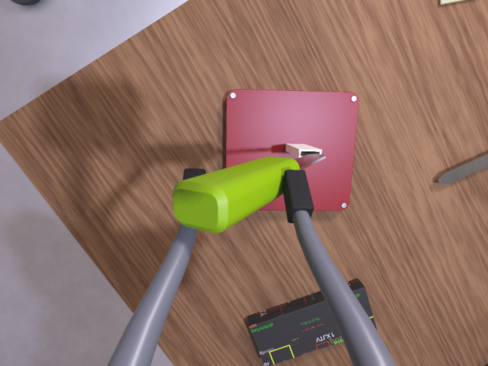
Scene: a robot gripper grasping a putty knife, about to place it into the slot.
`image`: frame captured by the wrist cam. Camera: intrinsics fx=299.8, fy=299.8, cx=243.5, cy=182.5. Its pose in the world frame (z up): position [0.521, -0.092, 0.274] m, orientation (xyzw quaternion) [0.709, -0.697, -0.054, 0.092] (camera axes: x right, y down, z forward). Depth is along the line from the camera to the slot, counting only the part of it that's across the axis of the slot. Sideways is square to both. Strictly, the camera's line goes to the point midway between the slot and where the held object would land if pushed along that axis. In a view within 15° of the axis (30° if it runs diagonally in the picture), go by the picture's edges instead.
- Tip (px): (319, 154)
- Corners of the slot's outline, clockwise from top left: (301, 151), (319, 151), (319, 156), (300, 156)
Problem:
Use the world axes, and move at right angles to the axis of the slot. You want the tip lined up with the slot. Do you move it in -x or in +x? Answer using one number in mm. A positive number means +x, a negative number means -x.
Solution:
-1
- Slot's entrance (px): (310, 153)
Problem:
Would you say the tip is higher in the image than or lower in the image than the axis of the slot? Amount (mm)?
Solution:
Higher, 2 mm
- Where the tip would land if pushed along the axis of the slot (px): (314, 152)
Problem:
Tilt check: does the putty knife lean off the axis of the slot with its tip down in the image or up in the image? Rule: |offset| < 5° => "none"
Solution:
Up
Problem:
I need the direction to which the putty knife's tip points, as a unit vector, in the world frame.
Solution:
[0.02, -0.52, -0.85]
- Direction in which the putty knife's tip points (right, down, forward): [0.47, -0.19, 0.86]
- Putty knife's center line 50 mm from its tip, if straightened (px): (349, 165)
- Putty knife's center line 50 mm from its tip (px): (295, 165)
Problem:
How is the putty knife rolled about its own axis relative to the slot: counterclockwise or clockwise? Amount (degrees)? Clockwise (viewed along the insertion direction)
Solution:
0°
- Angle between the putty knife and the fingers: 44°
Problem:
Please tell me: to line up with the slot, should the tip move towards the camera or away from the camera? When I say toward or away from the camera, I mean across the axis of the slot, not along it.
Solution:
Towards
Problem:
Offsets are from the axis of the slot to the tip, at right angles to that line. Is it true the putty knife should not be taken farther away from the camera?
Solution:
Yes
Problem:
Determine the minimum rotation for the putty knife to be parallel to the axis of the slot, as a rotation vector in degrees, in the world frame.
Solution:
[31, 1, 0]
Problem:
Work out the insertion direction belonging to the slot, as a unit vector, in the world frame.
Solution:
[0.00, 0.00, -1.00]
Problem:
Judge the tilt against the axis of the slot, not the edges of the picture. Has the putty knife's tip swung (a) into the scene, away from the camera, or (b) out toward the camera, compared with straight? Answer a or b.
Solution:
a
